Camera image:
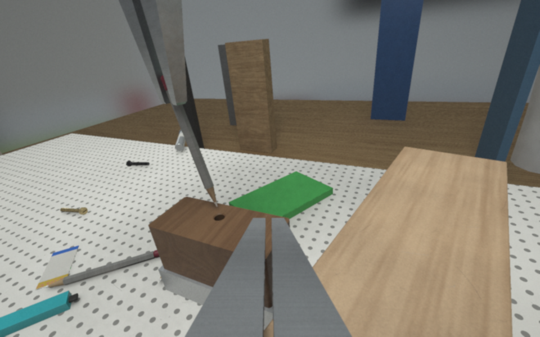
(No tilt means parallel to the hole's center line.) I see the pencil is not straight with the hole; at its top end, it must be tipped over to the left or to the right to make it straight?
It must be tipped to the right.

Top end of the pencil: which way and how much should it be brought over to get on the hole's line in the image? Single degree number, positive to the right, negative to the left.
9.1°

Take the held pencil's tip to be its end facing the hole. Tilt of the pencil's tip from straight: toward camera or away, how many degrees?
Toward, 17.5°

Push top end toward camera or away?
toward

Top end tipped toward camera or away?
away

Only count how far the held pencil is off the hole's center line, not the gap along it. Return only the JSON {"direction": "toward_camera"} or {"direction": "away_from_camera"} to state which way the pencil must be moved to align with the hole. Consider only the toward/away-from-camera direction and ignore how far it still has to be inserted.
{"direction": "toward_camera"}

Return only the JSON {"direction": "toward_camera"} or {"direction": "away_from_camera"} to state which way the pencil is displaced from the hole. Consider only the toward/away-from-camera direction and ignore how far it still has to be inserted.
{"direction": "away_from_camera"}

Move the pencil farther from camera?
No
